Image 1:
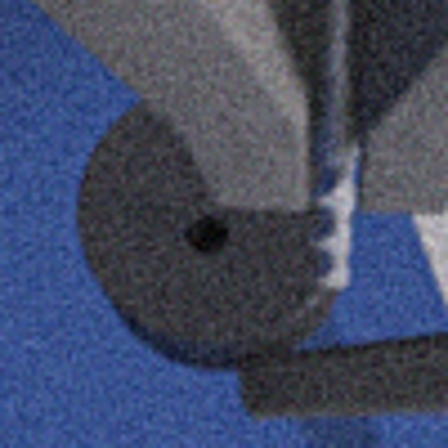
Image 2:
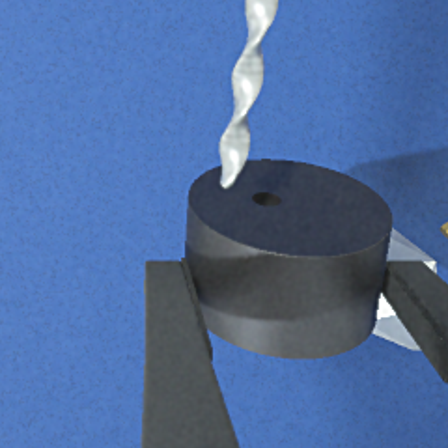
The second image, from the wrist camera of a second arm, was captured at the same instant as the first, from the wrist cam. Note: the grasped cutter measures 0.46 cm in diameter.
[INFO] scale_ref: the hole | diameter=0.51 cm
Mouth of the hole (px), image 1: (207, 234)
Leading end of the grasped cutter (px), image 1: (327, 278)
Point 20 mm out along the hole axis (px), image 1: (193, 183)
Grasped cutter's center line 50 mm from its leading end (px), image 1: (336, 66)
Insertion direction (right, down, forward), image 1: [0.02, 0.22, 0.98]
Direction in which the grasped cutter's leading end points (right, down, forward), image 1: [0.02, 0.31, 0.95]
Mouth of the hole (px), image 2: (266, 199)
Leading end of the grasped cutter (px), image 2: (227, 181)
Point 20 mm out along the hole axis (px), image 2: (276, 94)
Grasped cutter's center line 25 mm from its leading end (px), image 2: (256, 29)
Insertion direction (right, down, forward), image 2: [0.01, 0.93, 0.37]
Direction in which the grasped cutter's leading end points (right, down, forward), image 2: [-0.09, 0.92, 0.39]
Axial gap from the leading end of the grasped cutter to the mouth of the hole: 10.9 mm
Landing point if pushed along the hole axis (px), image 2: (222, 241)
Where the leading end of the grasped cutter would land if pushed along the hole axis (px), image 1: (326, 300)

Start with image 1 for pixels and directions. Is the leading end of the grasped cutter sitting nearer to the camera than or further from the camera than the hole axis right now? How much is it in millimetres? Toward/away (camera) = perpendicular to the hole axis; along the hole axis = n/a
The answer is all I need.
Nearer, 10.3 mm

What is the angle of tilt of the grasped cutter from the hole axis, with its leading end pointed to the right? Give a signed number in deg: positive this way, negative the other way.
-1

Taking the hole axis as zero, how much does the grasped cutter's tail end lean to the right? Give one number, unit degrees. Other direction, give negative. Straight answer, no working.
1

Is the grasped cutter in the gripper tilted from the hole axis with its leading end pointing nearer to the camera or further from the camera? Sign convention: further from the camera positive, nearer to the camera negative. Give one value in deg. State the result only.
-6

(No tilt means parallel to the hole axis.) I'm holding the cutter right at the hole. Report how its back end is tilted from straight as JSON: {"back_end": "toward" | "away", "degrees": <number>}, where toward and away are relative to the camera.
{"back_end": "away", "degrees": 6}

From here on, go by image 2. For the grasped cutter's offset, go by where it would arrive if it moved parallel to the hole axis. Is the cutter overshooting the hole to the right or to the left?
left

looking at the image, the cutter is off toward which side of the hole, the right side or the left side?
the left side
